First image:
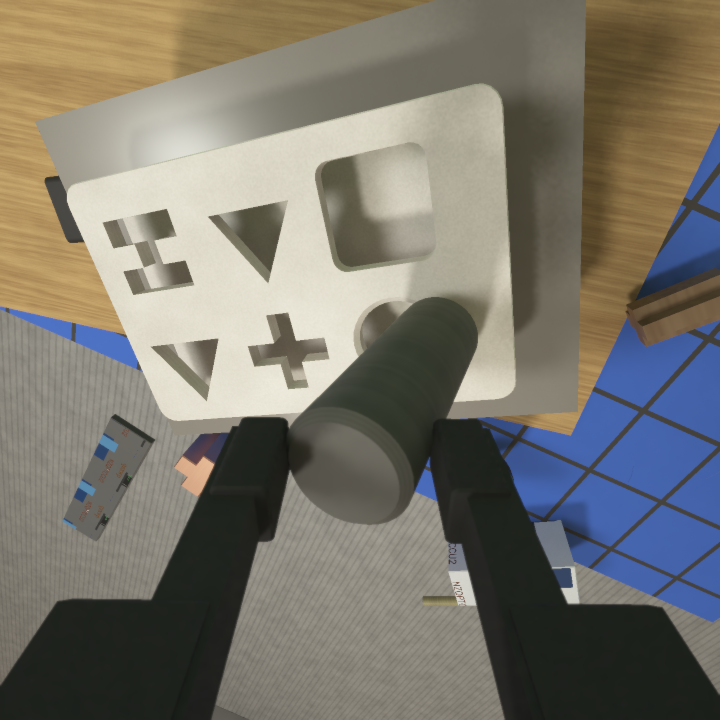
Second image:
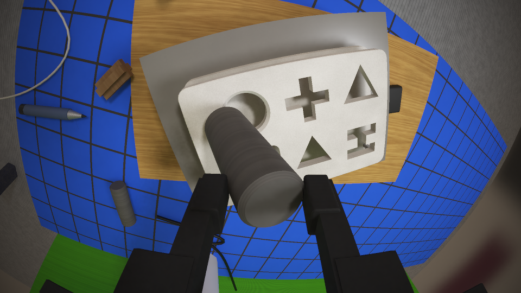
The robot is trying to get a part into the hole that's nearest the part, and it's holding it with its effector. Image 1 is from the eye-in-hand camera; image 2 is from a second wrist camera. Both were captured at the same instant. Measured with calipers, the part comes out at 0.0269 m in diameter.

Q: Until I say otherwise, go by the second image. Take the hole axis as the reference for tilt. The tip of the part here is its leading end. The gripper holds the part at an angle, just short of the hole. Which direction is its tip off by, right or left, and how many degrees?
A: Left, 12 degrees

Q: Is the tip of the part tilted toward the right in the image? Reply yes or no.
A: no

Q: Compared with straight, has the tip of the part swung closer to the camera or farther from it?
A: closer

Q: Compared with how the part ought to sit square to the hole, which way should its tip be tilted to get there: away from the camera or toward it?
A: Away from the camera

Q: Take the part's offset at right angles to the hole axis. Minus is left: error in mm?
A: -14.1 mm

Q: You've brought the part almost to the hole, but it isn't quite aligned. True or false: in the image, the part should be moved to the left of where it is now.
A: False

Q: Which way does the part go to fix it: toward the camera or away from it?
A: Toward the camera, 4.0 mm.

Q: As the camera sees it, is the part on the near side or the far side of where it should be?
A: the far side

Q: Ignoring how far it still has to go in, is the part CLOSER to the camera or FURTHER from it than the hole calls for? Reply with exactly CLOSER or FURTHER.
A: FURTHER
